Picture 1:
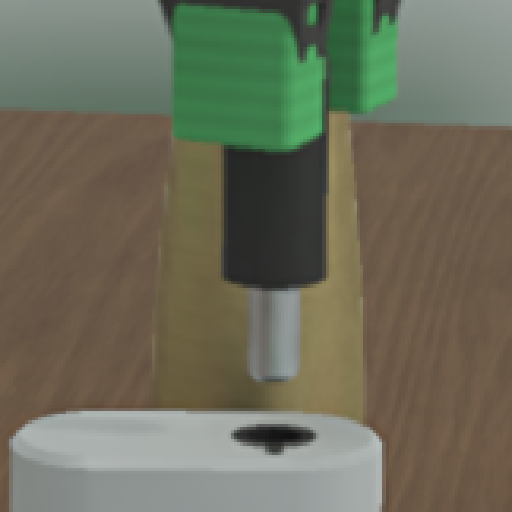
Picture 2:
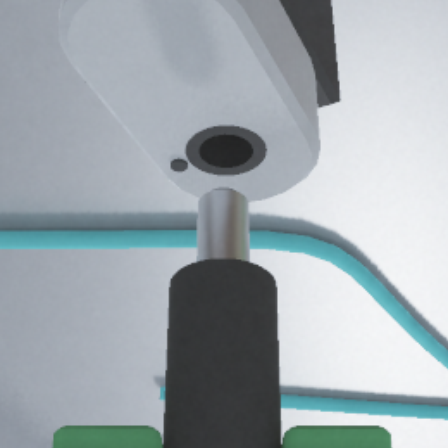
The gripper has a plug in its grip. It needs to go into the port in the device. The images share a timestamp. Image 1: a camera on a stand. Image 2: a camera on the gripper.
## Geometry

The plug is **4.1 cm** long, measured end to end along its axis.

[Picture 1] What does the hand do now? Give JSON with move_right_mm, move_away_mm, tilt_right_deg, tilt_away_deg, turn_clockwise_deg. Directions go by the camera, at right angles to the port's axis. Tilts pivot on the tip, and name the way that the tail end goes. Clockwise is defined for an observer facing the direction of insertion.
{"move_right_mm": 0.2, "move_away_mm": 0.2, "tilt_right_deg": 0, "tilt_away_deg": 0, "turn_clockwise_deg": 0}
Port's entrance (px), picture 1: (273, 435)
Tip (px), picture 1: (273, 377)
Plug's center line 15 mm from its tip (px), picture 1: (274, 239)
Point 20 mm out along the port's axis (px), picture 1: (276, 251)
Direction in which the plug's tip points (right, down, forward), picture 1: [-0.01, 0.96, 0.28]
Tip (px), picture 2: (223, 197)
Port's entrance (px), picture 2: (226, 151)
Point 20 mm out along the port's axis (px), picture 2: (226, 309)
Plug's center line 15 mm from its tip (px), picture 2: (222, 321)
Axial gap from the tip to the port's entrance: 6.4 mm
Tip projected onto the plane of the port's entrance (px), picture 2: (223, 150)
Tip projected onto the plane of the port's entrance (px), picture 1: (272, 436)
